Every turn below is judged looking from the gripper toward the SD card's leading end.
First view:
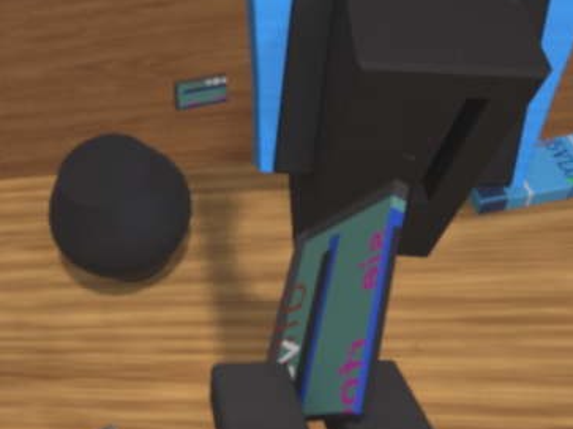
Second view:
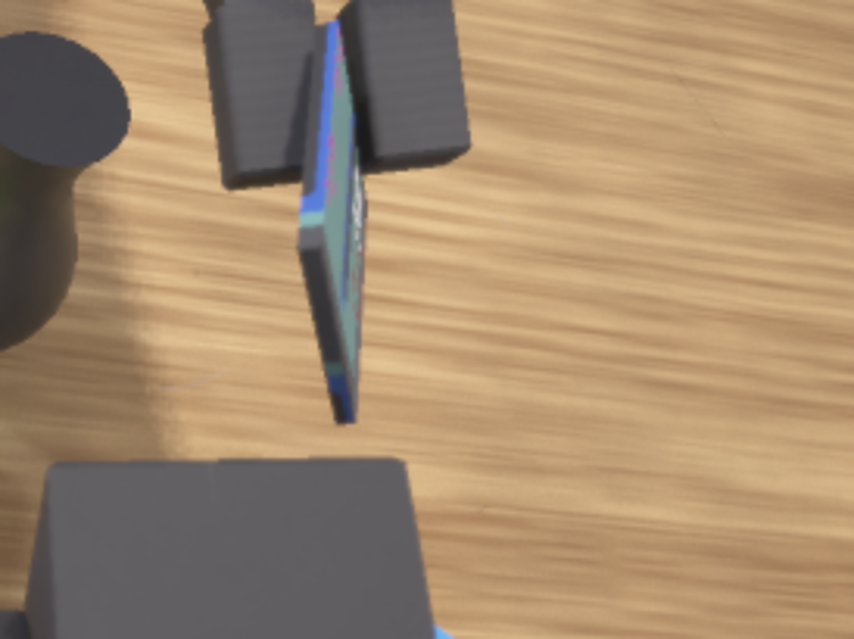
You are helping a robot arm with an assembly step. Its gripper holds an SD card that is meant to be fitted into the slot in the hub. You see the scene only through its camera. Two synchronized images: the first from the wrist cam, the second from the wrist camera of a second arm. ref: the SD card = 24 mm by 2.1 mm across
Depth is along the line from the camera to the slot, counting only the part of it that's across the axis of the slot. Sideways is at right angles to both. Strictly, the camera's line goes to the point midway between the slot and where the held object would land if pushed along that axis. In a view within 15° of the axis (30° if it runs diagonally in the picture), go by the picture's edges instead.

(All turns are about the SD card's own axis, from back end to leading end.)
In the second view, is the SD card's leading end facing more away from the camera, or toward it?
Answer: toward
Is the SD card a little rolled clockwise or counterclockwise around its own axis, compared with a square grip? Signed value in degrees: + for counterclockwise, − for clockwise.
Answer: -19
